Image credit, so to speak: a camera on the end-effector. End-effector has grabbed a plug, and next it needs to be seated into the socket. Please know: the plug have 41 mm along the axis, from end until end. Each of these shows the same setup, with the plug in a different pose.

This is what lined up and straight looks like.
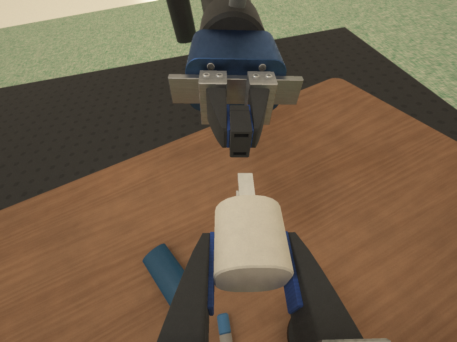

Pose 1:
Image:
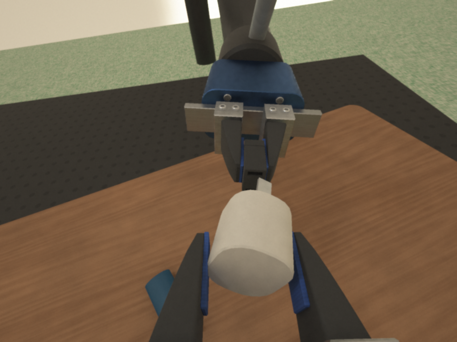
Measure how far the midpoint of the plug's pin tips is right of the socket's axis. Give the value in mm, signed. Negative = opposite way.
+1.9
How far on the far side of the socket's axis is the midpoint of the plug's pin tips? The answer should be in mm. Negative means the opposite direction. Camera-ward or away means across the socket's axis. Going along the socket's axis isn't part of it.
-2.8
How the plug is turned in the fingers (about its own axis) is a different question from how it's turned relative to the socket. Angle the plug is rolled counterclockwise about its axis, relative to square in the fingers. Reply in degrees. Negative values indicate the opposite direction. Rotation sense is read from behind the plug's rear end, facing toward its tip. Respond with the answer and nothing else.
-22
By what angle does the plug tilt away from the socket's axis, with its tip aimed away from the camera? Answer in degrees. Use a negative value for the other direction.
+8
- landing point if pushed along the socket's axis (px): (257, 178)
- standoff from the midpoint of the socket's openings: 7.0 mm

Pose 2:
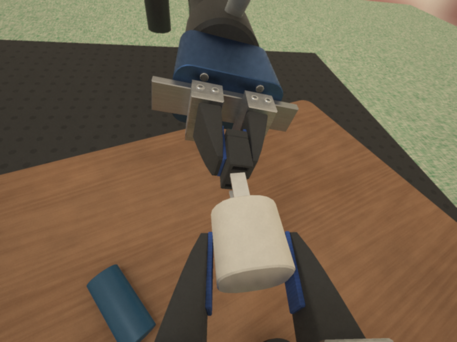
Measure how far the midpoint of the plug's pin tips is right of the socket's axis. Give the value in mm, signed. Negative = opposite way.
-0.2
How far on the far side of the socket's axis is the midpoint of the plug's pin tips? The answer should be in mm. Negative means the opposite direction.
-0.2
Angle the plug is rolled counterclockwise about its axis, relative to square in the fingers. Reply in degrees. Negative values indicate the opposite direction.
0
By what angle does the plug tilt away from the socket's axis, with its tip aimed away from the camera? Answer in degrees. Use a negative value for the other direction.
-1
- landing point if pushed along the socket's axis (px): (235, 177)
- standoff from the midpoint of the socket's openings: 2.5 mm

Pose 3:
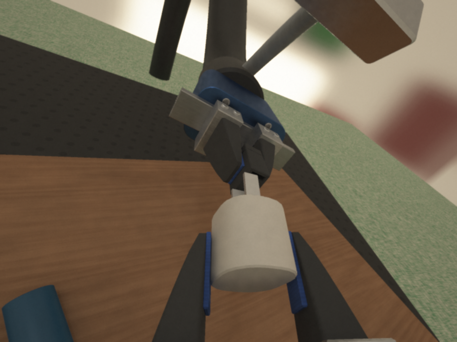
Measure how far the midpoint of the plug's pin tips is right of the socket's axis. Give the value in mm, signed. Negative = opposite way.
-2.4
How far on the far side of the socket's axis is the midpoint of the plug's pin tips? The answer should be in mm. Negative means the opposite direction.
-5.0
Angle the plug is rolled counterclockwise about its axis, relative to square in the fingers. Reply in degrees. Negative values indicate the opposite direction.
-21
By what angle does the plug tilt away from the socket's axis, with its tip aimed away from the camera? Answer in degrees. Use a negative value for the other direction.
-13
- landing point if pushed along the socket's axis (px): (243, 178)
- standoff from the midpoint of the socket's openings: 2.7 mm

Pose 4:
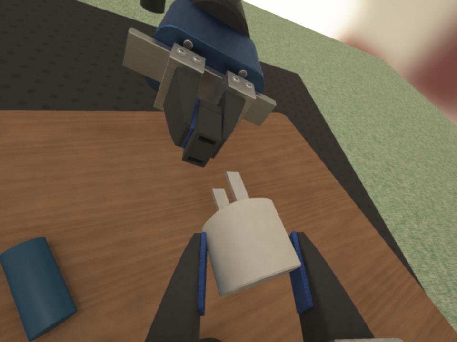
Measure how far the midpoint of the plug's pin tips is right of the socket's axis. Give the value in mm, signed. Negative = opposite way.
+10.3
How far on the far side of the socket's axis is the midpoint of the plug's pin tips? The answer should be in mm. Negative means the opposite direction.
+9.3
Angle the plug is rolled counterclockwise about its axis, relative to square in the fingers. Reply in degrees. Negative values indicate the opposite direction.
-30
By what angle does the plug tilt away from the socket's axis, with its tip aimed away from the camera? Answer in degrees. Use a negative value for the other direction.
-8
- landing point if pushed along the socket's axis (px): (223, 167)
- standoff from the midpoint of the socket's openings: 8.0 mm

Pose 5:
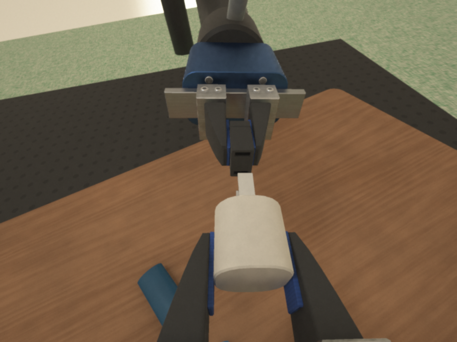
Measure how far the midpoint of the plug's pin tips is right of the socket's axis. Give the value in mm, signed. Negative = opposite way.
0.0
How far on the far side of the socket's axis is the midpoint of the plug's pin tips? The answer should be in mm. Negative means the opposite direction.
0.0
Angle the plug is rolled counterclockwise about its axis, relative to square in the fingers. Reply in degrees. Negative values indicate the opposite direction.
0
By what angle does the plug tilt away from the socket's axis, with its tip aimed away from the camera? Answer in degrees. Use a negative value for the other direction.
-2
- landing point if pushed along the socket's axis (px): (241, 164)
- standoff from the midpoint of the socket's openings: 11.8 mm

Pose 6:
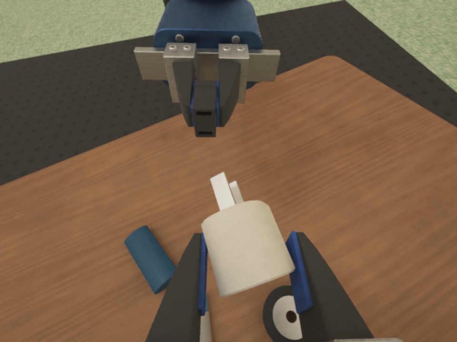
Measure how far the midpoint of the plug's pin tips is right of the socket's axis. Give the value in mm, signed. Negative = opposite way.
+9.5
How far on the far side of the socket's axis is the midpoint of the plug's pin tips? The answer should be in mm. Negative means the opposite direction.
+2.9
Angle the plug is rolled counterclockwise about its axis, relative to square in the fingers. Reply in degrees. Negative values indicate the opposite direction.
+27
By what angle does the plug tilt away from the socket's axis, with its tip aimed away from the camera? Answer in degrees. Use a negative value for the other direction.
-8
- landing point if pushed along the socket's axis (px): (223, 129)
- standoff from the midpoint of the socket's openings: 30.9 mm

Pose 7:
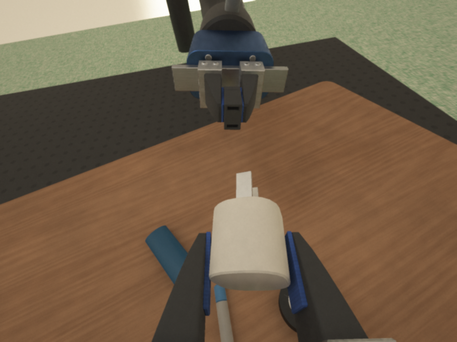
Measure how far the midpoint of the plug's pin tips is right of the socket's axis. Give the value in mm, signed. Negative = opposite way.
+4.9
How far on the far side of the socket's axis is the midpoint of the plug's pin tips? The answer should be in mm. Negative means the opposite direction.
-1.7
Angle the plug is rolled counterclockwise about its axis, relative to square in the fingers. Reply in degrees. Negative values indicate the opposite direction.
+20
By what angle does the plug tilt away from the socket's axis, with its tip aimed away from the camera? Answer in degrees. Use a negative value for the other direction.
-6
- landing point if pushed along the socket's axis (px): (240, 114)
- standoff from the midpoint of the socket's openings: 54.2 mm
